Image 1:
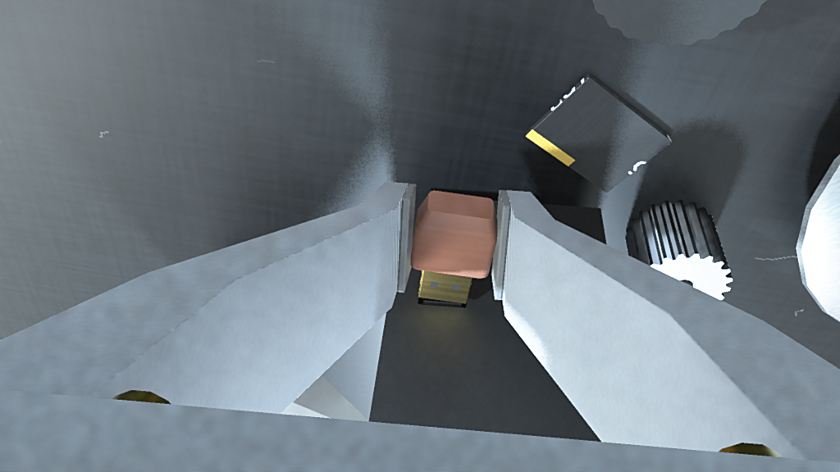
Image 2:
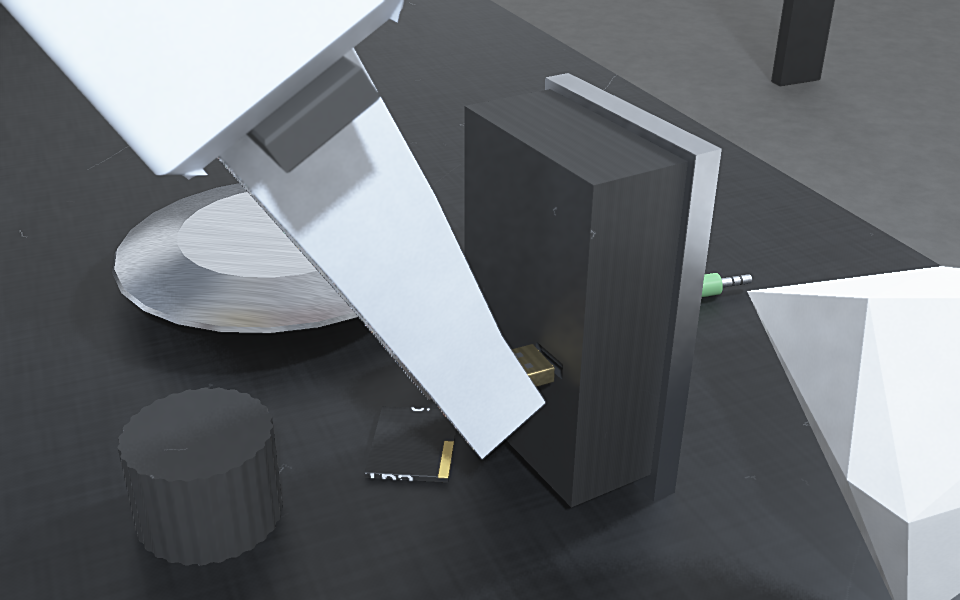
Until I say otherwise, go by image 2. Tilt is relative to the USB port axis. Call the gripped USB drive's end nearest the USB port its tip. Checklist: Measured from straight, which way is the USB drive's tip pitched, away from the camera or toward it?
The tip is pitched 4.1° toward the camera.
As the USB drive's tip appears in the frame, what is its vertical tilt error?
Tip tilted down
